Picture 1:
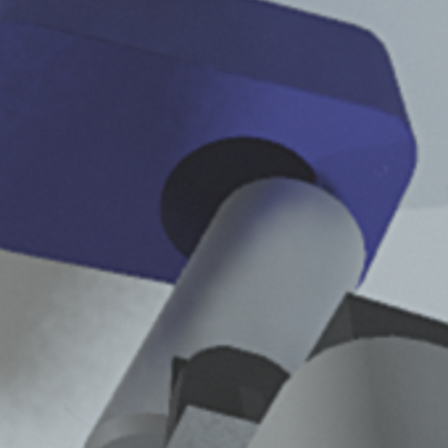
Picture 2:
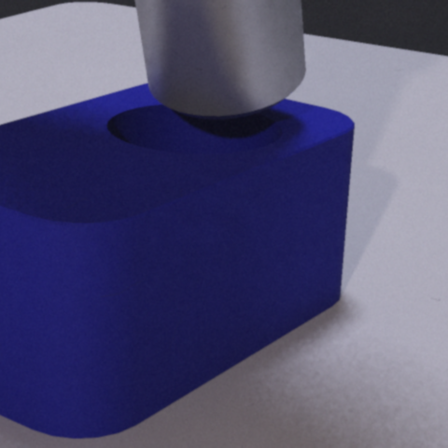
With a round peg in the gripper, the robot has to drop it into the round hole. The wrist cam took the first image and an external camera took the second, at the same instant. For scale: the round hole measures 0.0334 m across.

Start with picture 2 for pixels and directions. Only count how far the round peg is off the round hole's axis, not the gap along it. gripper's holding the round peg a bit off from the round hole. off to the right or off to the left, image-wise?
to the right
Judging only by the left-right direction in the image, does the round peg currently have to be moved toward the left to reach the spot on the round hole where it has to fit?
Yes
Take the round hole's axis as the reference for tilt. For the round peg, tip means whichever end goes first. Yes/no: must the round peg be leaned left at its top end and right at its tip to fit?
no
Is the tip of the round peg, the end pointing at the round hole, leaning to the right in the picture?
Yes
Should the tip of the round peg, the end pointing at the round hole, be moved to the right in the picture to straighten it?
No
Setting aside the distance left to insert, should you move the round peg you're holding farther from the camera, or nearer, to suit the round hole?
Nearer
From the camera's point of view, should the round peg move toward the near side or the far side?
Toward the near side.
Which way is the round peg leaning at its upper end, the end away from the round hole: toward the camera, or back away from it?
Toward the camera
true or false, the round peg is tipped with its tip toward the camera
false
